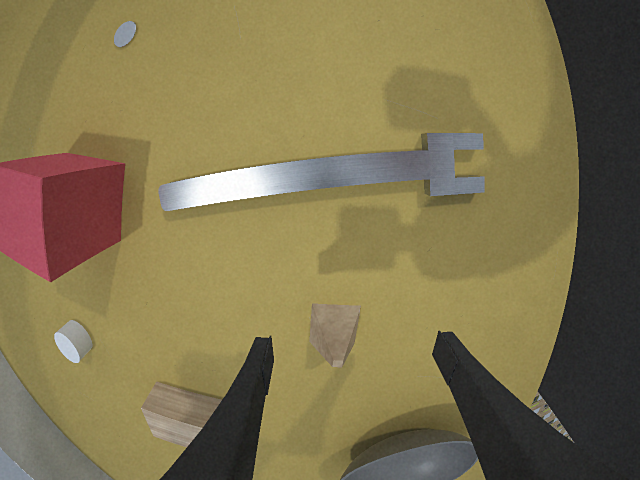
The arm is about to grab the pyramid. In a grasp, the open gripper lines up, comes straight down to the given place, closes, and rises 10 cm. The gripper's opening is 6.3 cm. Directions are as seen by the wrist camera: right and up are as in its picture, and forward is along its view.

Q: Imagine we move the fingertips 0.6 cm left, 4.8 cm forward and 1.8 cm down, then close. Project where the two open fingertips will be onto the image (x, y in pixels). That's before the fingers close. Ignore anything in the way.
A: [278, 344] and [390, 343]

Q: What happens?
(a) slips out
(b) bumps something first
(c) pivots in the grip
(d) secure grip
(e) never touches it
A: d

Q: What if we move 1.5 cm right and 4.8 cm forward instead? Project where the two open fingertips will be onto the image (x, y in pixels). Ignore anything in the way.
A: [315, 314] and [426, 311]

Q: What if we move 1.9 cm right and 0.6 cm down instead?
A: [323, 364] and [473, 351]

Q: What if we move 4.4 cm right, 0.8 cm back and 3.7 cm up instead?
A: [400, 250] and [538, 248]

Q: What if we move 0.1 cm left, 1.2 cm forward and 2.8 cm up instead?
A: [274, 271] and [426, 270]

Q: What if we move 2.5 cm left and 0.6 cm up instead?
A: [209, 329] and [374, 332]

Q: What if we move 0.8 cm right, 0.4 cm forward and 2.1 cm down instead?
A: [297, 390] and [442, 380]

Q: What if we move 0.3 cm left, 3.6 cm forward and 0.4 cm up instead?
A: [277, 313] and [402, 312]
